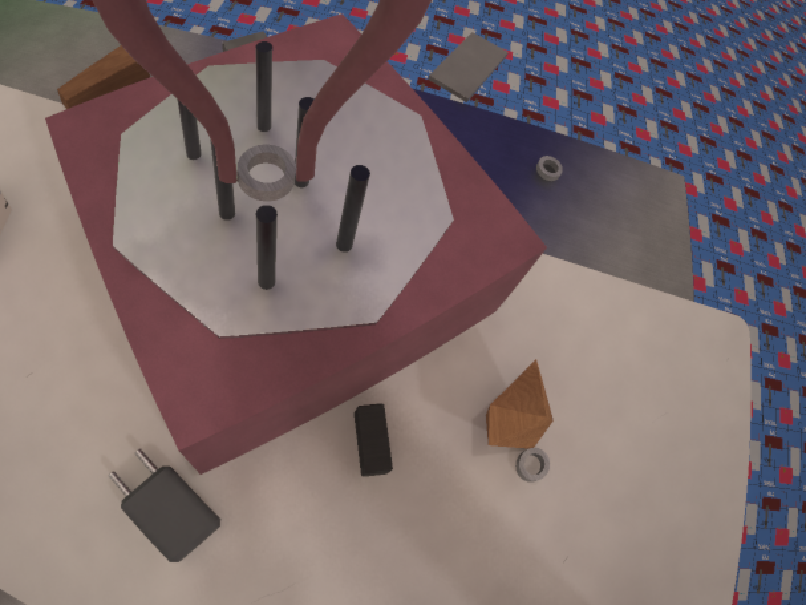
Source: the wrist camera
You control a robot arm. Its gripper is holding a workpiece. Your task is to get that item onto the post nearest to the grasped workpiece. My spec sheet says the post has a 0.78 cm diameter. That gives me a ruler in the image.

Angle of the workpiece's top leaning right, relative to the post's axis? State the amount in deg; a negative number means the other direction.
+2
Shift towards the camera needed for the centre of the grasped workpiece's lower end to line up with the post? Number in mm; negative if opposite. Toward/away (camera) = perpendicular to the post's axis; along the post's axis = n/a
+1.0
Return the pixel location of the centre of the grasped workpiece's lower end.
(266, 177)
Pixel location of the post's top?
(266, 214)
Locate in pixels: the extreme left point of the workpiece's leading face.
(237, 177)
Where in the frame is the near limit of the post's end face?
(266, 223)
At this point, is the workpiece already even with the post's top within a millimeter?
no
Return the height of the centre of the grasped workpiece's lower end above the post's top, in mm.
20.8
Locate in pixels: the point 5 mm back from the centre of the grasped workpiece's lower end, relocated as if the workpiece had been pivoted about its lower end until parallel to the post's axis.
(266, 168)
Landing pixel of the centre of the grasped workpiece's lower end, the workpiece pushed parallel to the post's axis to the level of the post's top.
(266, 211)
